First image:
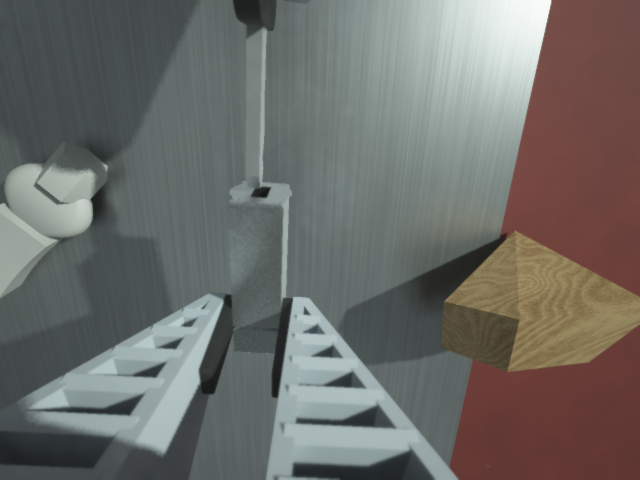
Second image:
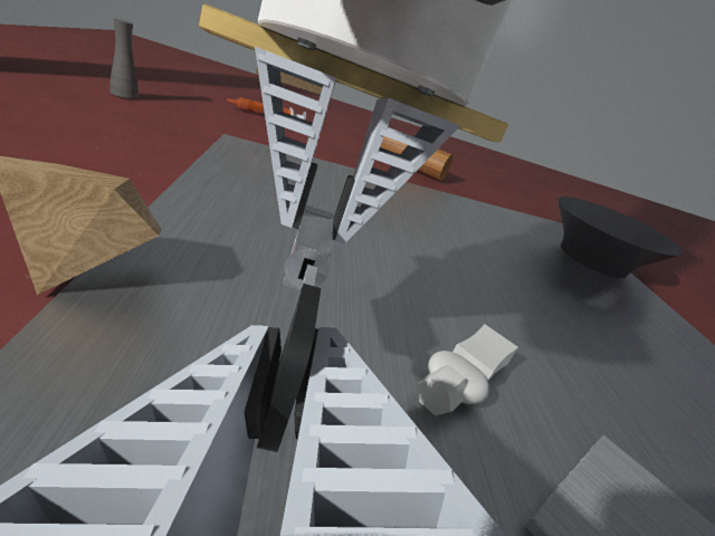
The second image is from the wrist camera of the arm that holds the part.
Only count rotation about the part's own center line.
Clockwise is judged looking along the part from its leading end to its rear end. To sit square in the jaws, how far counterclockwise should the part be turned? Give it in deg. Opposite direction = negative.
-16
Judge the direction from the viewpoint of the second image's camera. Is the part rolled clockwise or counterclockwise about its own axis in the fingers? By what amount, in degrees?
16 deg clockwise
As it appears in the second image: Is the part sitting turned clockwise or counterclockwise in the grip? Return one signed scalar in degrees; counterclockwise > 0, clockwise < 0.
-16
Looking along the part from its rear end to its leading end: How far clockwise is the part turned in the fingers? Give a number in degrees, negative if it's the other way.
16
